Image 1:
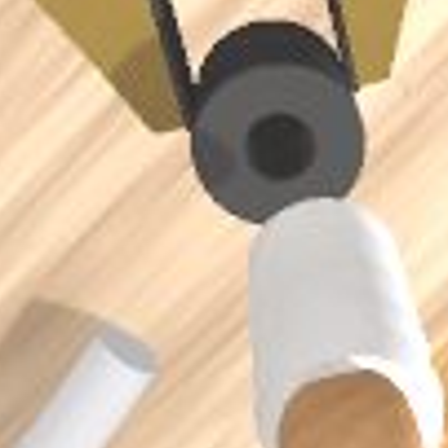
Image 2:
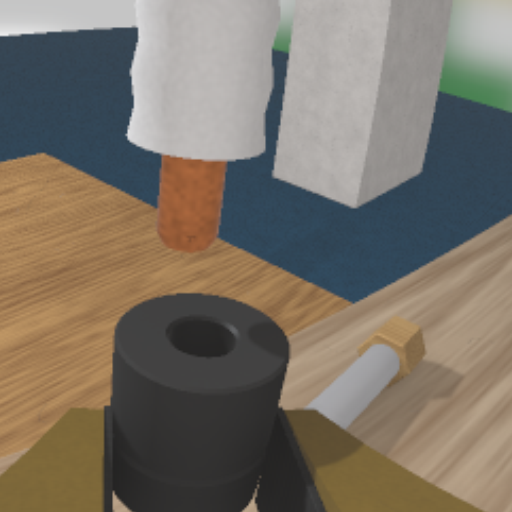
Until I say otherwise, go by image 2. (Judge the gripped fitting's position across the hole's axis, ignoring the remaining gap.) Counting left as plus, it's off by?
3.3 mm
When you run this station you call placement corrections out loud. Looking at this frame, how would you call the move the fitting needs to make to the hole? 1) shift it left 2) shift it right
2
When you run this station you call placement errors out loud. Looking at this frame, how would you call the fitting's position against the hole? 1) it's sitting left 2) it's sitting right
1
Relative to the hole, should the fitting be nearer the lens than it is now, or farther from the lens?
Nearer
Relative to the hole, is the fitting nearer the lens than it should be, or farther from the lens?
Farther
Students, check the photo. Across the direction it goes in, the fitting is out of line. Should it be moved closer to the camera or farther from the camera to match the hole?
Closer
